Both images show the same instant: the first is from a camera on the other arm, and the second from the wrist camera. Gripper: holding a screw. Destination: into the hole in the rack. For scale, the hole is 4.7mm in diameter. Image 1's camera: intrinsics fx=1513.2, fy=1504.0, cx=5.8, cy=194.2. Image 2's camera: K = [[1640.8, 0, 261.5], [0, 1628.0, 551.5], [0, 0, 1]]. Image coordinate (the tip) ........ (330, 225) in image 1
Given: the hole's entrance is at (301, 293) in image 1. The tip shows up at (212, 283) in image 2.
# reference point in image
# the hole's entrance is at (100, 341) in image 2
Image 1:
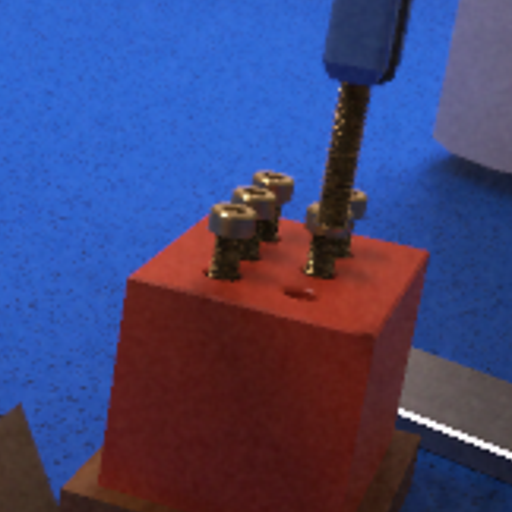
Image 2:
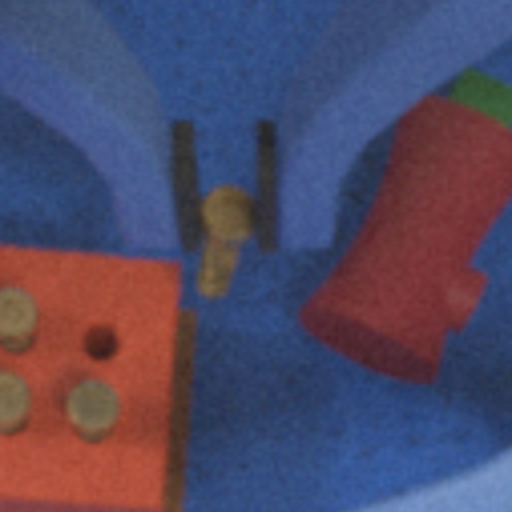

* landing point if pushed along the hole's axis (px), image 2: (205, 318)
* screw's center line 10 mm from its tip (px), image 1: (345, 146)
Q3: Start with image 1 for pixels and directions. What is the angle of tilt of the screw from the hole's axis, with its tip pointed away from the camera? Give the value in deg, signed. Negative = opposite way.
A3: 0.0
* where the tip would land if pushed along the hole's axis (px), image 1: (311, 330)
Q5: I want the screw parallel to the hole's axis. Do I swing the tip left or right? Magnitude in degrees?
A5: 0.0°
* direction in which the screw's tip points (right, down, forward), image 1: [-0.11, 0.95, 0.28]
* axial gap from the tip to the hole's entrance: 13.7 mm
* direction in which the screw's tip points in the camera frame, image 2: [-0.10, 0.17, 0.98]
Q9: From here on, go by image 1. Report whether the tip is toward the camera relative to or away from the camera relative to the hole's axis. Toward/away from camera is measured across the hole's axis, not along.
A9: toward
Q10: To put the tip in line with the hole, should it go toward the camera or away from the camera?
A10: away
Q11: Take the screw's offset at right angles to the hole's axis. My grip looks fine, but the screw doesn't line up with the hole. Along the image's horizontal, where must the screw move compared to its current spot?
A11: To the left of it.
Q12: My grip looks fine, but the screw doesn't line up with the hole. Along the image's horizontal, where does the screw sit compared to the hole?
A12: To the right of it.
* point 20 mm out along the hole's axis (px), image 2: (101, 290)
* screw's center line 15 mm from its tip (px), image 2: (223, 238)
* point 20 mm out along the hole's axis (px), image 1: (327, 147)
